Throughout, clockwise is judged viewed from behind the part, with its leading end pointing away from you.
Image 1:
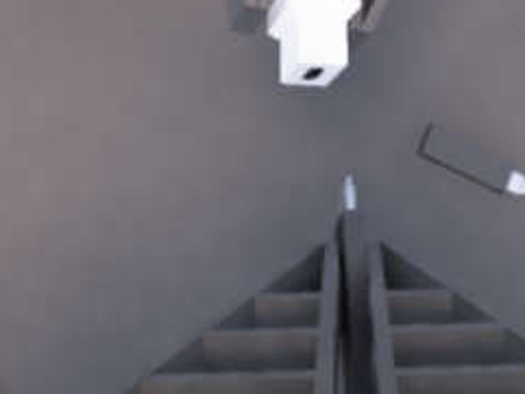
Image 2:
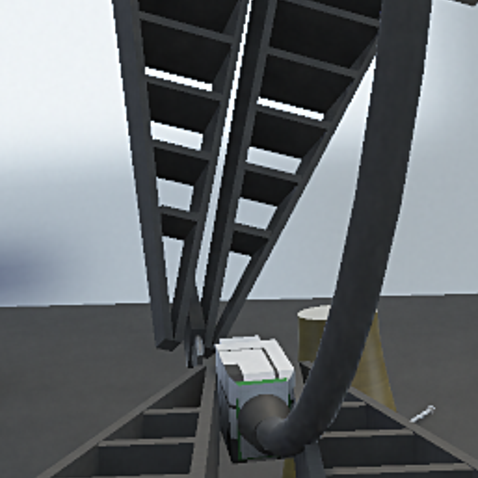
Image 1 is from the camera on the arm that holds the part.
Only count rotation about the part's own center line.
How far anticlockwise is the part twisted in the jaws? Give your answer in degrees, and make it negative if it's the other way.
-10

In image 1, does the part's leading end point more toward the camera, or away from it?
away
